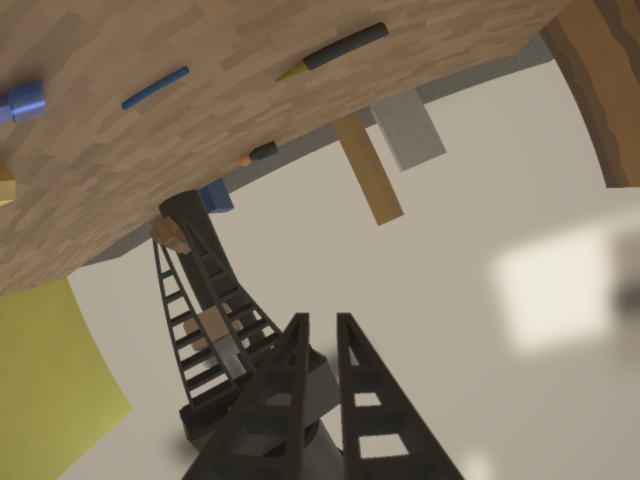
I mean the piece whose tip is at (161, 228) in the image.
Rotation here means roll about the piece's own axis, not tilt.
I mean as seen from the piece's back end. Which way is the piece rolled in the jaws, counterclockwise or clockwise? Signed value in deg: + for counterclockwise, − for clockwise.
-13
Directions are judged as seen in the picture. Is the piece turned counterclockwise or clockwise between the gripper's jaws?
Counterclockwise
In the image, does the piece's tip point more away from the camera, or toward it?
Toward
